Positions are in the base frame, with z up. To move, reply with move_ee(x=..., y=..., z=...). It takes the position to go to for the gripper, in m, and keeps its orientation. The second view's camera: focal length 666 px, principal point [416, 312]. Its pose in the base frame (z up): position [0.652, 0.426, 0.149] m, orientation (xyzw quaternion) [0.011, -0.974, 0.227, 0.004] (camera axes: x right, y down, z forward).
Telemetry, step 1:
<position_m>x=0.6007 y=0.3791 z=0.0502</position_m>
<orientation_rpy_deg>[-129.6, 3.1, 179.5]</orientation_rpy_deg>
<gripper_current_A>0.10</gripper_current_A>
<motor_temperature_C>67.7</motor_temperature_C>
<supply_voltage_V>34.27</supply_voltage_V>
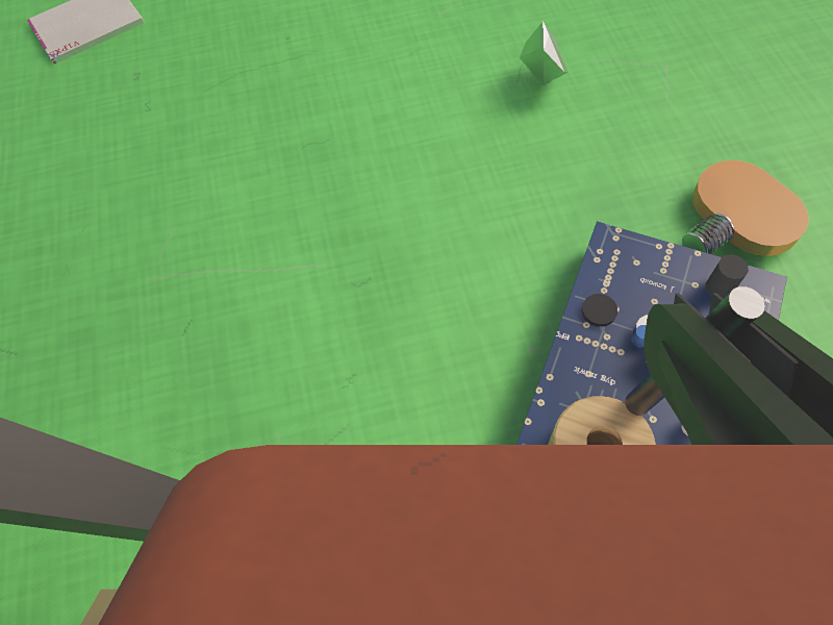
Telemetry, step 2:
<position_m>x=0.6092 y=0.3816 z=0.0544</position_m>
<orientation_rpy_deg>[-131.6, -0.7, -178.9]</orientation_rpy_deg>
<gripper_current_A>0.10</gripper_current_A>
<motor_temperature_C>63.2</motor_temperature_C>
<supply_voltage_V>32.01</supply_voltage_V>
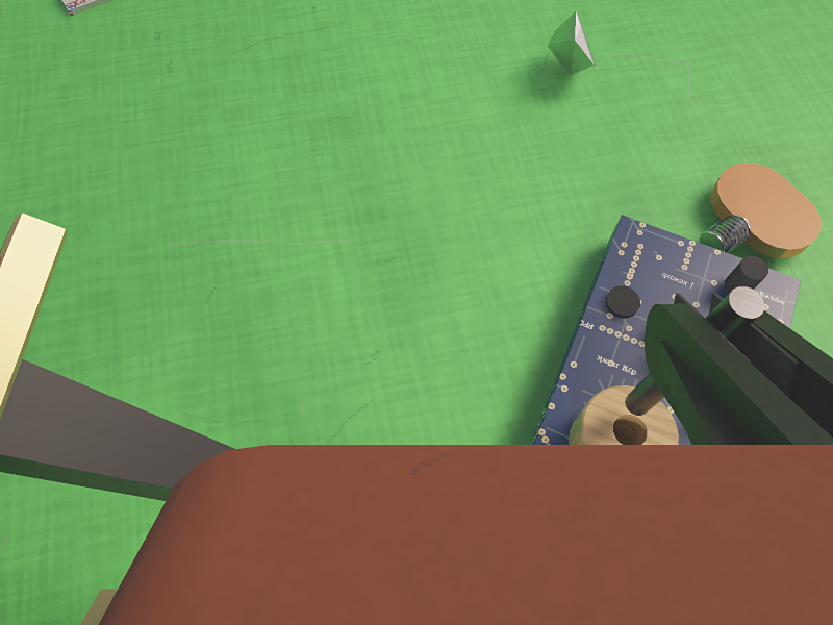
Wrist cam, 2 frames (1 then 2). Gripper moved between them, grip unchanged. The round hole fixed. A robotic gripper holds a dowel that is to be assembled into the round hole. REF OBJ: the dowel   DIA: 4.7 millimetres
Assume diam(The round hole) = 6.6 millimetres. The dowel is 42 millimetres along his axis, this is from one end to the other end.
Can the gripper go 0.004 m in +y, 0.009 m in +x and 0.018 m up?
move_ee(x=0.6182, y=0.3856, z=0.0724)

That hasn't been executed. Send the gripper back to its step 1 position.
move_ee(x=0.6007, y=0.3791, z=0.0502)
